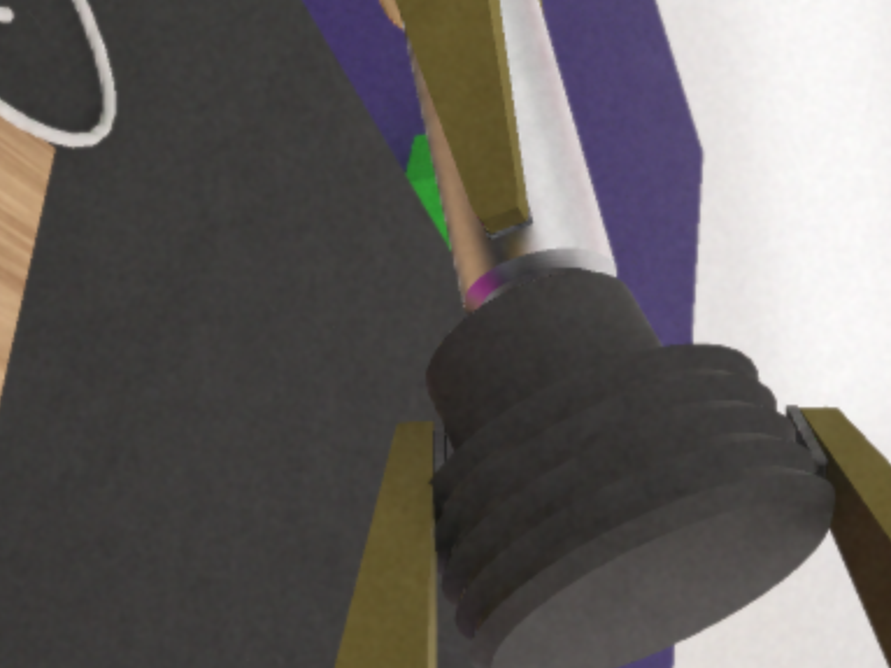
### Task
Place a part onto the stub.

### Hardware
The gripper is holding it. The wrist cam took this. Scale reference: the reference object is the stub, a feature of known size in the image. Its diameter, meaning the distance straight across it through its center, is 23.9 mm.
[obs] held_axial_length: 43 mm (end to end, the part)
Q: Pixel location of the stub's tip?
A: (542, 302)
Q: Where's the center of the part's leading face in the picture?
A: (529, 345)
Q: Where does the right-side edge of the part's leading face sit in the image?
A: (631, 299)
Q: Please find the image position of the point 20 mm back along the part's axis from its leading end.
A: (586, 454)
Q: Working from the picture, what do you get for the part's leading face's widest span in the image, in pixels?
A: 225
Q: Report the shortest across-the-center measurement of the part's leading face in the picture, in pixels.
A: 110
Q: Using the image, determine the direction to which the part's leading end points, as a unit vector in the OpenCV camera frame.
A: [-0.34, -0.79, 0.51]
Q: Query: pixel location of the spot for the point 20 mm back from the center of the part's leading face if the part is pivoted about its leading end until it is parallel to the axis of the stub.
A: (559, 467)
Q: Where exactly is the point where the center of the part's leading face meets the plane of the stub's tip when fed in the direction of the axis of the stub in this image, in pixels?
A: (520, 307)
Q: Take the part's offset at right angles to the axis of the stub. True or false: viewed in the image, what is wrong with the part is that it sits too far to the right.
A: False
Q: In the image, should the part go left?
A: No
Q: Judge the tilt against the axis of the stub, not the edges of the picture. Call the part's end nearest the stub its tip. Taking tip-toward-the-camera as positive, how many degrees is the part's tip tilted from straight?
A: -3.9 degrees
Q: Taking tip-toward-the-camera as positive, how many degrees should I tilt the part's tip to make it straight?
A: 3.9 degrees
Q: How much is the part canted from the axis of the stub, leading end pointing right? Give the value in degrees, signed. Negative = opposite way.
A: -11.9
